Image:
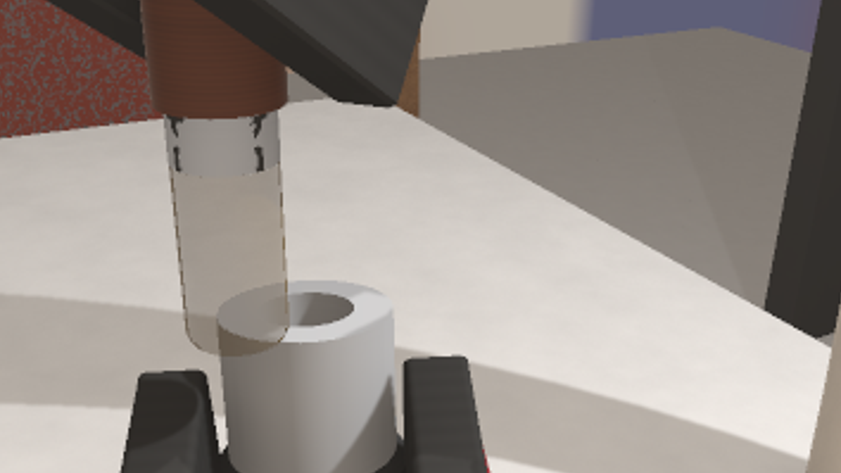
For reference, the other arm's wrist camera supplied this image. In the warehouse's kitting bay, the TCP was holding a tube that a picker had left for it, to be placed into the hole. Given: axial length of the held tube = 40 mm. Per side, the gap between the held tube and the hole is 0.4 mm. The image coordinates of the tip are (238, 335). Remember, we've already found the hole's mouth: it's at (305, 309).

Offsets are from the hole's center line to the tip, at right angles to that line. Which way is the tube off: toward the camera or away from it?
Toward the camera, 12.4 mm.
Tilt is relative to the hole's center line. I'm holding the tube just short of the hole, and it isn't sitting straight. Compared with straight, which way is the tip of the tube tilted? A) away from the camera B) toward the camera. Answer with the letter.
A
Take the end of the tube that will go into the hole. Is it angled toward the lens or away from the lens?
Away from the lens
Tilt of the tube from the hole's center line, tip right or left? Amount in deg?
left, 0.4°
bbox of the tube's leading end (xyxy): [192, 315, 284, 356]
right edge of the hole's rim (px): (353, 305)
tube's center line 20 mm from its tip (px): (224, 155)
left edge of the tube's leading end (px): (192, 338)
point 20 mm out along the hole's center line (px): (296, 144)
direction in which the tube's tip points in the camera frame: [-0.02, 0.90, 0.43]
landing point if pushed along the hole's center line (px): (240, 353)
